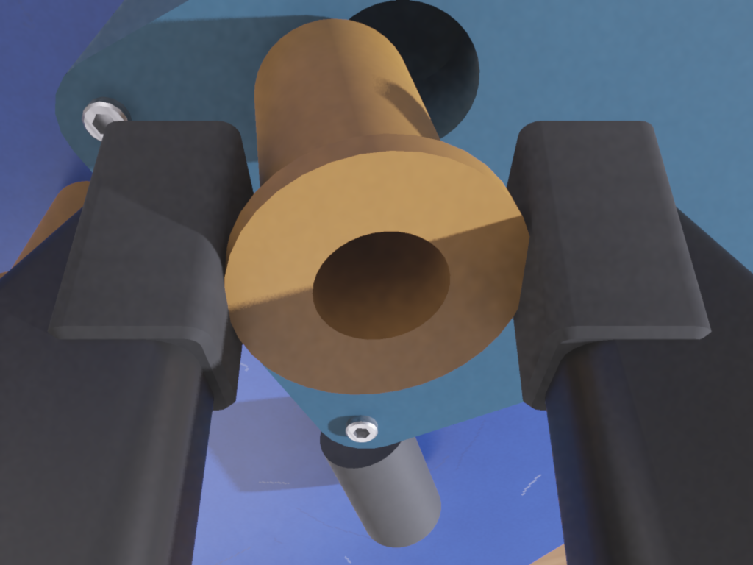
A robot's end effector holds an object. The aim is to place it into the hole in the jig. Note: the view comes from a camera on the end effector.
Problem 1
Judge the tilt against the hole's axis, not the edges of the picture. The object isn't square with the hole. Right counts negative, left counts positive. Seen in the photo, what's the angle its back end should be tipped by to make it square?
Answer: 9°
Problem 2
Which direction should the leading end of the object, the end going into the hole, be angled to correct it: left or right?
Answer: right
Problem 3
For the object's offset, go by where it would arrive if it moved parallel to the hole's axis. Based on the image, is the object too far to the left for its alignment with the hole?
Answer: Yes
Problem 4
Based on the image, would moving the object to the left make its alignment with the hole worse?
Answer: Yes
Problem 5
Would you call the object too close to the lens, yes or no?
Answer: No
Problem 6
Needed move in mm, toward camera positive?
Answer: 1 mm
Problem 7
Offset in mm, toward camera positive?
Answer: -1 mm
